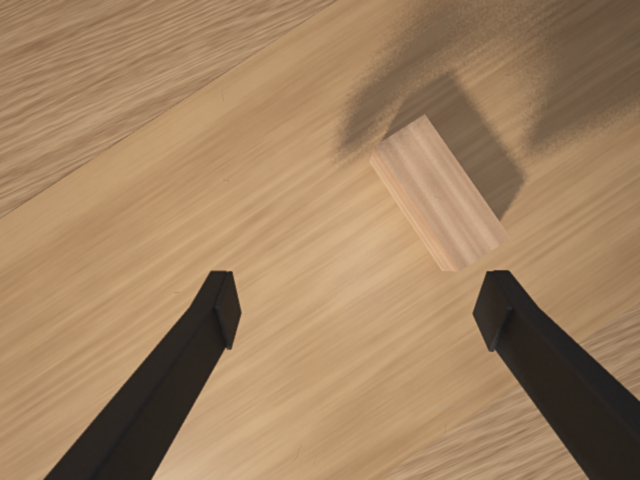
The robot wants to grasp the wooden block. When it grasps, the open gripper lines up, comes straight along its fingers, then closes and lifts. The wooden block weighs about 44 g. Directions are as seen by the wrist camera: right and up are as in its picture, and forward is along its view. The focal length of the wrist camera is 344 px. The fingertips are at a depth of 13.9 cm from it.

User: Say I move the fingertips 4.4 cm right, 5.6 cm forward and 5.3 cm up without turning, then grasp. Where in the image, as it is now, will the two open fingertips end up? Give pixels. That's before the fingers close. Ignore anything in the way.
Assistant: [337, 185] and [509, 183]

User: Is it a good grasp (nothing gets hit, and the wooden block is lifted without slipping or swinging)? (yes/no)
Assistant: yes
